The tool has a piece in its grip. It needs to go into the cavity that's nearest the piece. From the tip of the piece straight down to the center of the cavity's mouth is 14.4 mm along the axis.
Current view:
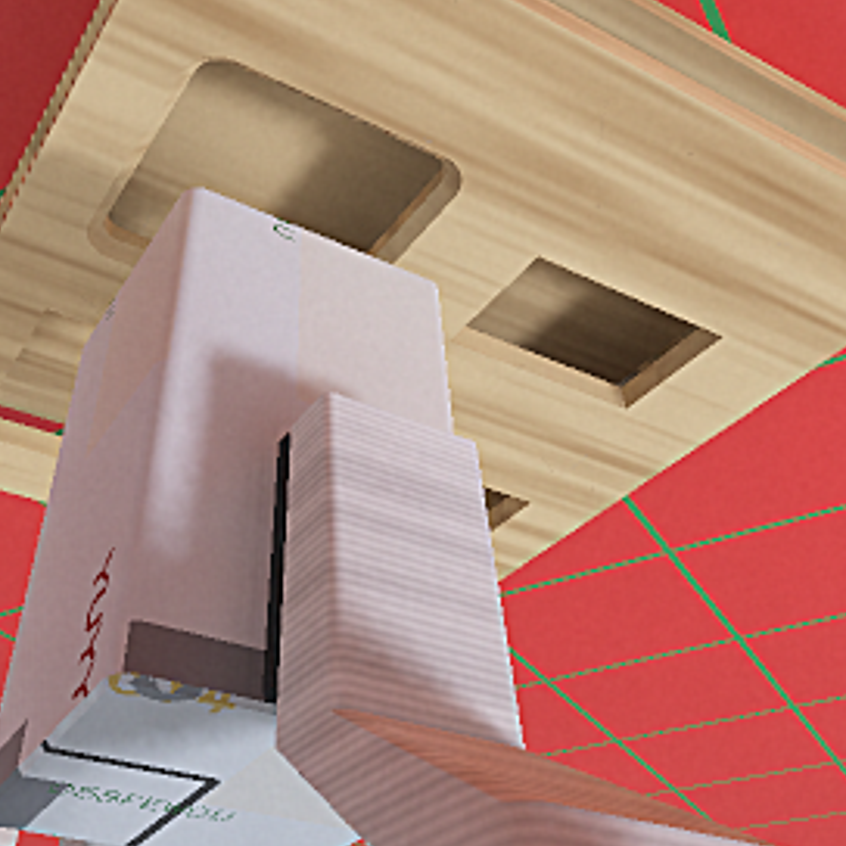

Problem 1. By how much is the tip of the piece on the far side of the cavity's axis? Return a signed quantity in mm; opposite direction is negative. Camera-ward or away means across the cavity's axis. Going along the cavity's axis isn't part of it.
1.7

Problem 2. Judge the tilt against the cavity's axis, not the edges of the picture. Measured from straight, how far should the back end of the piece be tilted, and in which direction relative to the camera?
2°, away from the camera

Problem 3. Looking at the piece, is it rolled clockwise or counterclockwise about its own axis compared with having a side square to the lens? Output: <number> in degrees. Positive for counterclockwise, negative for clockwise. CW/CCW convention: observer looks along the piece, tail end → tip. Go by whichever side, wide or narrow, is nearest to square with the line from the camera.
-24
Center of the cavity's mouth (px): [269, 210]
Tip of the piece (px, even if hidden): [256, 318]
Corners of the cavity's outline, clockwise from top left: [204, 61], [456, 175], [321, 326], [94, 242]
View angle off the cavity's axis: 45°
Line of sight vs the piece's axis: 49°
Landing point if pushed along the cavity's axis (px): [265, 220]
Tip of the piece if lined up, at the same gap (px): [261, 308]
